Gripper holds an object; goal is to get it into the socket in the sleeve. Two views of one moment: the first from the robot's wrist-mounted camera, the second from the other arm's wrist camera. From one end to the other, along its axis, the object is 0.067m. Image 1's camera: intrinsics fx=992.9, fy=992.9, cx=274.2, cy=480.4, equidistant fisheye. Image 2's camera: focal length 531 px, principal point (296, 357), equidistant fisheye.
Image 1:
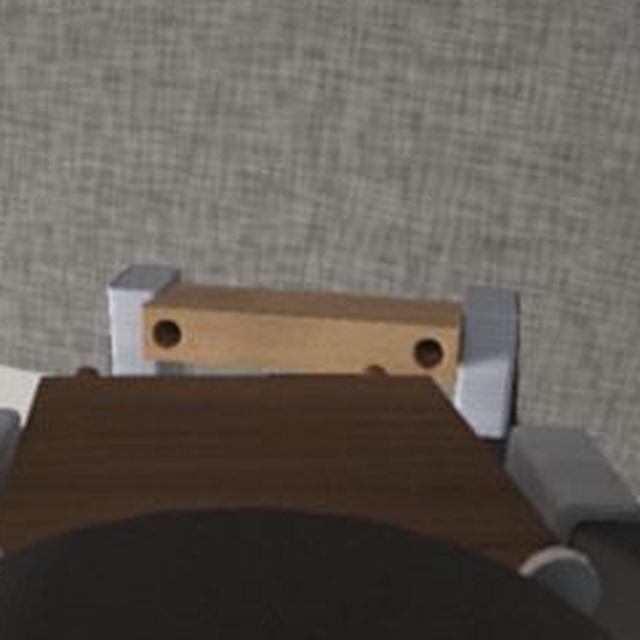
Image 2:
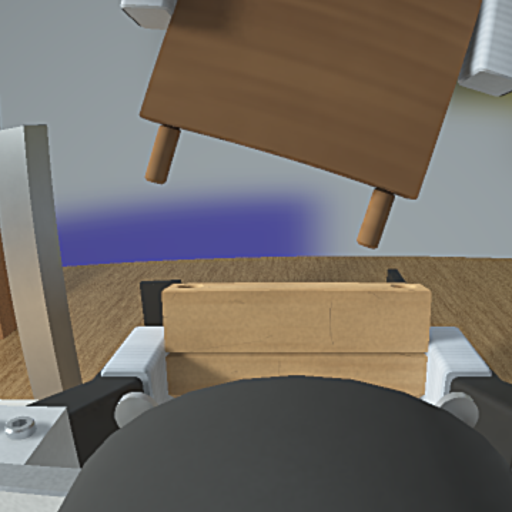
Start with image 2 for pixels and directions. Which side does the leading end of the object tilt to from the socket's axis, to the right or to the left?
Left
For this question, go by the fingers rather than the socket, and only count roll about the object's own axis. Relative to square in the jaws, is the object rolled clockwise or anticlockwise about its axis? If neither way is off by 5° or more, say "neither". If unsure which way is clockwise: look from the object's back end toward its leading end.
neither
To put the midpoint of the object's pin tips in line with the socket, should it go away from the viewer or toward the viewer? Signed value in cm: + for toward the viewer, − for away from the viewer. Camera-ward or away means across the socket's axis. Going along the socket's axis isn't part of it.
-0.24
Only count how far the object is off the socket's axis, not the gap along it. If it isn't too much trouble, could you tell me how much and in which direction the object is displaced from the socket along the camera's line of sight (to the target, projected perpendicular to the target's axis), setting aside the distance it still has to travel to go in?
2.4 mm toward the camera
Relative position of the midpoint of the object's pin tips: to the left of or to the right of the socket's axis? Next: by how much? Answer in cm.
Left, 0.76 cm
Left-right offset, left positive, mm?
7.6 mm
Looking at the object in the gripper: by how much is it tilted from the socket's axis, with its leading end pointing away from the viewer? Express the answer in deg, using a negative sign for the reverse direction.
4
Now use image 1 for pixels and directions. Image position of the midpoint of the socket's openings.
(295, 343)
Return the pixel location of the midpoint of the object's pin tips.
(231, 377)
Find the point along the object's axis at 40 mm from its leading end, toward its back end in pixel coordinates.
(254, 480)
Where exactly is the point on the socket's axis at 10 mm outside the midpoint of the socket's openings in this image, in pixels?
(284, 356)
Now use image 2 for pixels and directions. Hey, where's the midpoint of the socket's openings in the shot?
(296, 285)
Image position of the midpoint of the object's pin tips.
(259, 212)
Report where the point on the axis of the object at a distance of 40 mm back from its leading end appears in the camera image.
(319, 31)
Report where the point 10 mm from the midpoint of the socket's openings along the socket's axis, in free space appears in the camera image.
(296, 238)
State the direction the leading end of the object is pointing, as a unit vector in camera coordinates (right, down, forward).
[-0.30, 0.90, 0.30]
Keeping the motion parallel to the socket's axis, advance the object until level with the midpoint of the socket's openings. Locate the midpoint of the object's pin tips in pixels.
(260, 287)
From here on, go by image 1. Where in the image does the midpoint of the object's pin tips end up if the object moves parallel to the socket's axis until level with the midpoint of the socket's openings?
(252, 354)
